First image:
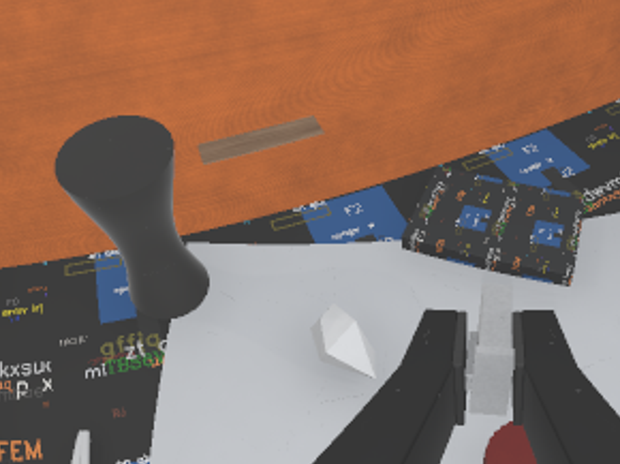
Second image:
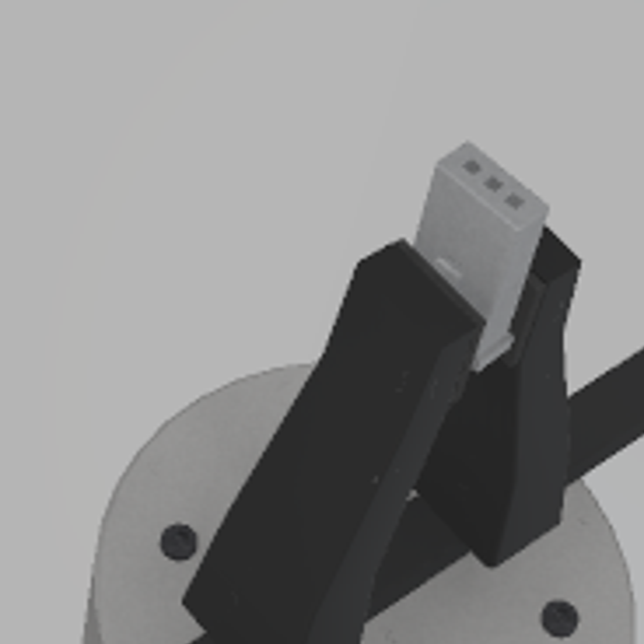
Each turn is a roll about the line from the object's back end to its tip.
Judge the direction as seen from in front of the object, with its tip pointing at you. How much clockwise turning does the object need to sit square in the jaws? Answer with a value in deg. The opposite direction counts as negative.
+5.3
